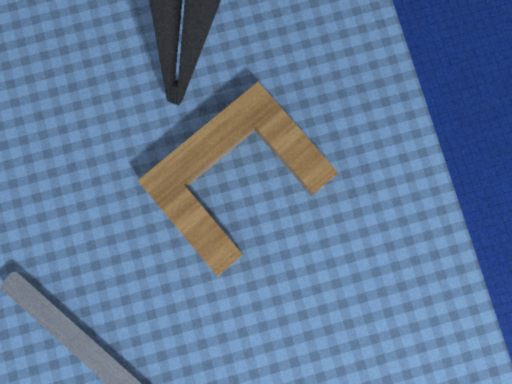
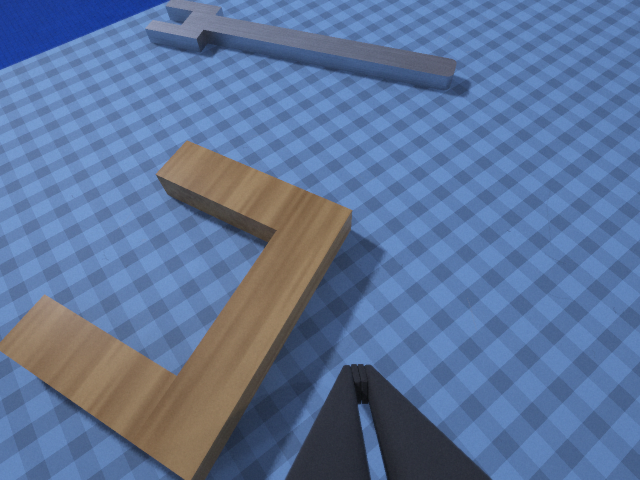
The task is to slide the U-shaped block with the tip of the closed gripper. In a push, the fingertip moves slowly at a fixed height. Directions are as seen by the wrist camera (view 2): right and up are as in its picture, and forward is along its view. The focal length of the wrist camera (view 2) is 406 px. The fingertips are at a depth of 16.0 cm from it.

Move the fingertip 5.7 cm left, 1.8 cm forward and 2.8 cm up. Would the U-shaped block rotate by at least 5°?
No

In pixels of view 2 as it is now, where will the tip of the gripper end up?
(222, 296)

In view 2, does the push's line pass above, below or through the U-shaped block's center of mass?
Through it

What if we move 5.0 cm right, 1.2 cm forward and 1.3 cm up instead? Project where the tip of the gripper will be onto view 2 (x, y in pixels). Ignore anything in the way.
(472, 334)

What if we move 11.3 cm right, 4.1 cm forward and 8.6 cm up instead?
(576, 174)
